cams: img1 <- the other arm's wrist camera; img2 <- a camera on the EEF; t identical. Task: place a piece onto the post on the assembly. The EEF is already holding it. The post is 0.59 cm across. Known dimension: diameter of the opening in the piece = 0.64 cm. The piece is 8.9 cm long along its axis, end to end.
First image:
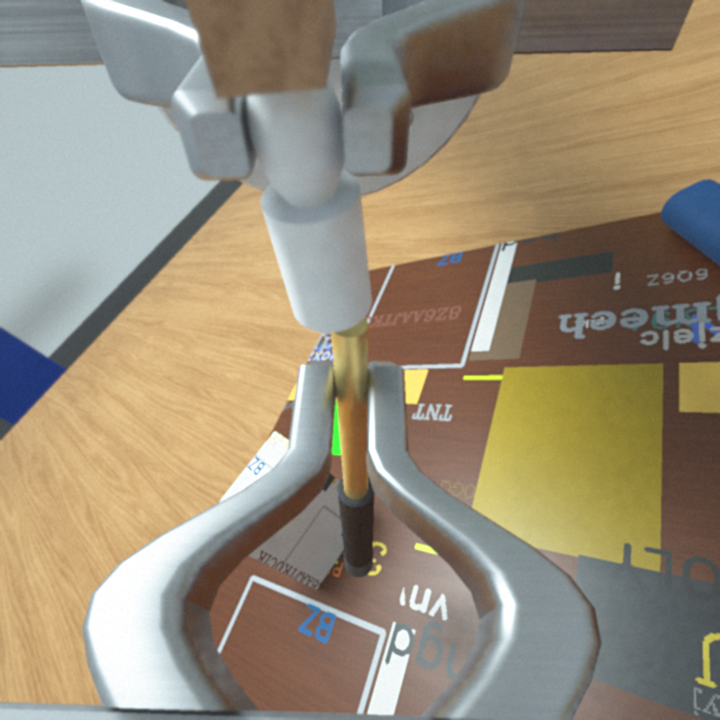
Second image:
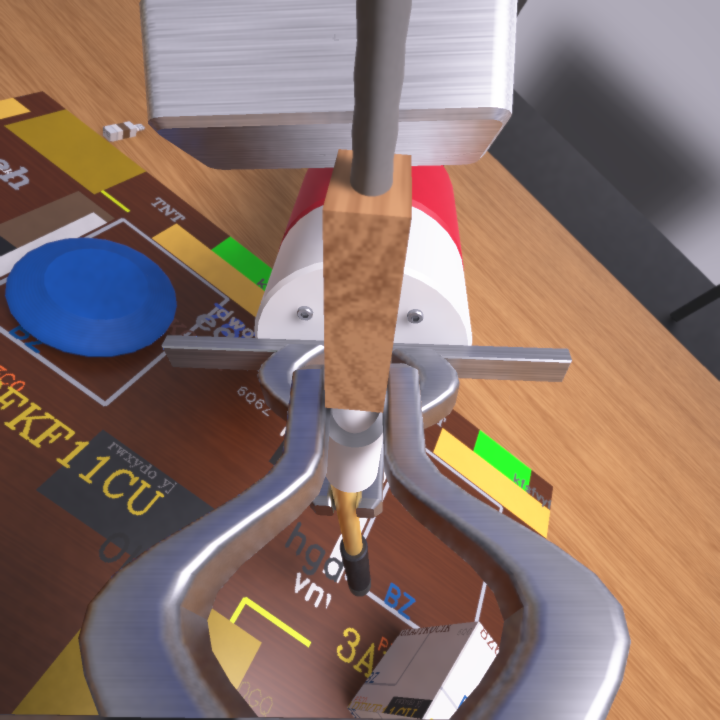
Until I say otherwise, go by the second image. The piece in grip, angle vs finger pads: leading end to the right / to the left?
left

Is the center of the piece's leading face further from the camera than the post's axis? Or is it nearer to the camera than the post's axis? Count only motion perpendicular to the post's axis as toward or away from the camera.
nearer

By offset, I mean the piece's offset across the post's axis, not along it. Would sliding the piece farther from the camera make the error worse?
No

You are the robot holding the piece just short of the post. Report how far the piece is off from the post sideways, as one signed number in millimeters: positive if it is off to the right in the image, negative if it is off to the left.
+2 mm

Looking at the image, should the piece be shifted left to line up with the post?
Yes

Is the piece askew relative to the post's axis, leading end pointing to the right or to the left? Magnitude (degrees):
left, 6°

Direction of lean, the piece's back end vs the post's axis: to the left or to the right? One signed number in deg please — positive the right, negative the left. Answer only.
6

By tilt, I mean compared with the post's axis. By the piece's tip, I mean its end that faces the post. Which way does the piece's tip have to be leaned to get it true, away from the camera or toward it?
Away
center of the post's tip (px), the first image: x=349, y=324
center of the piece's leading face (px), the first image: x=332, y=304
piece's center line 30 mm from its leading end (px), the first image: x=288, y=84
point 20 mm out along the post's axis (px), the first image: x=344, y=205
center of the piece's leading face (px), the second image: x=351, y=468
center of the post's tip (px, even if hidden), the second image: x=341, y=475
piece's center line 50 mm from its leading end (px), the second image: x=363, y=289
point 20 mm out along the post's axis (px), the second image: x=334, y=432
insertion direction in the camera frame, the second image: [0.04, 0.62, 0.78]
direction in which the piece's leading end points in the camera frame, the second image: [-0.05, 0.68, 0.73]
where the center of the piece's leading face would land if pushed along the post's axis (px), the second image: x=352, y=475
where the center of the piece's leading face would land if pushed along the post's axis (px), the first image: x=334, y=323

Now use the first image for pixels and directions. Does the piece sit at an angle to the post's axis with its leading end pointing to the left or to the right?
right

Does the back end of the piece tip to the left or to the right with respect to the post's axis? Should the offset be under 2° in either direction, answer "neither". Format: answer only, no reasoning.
left
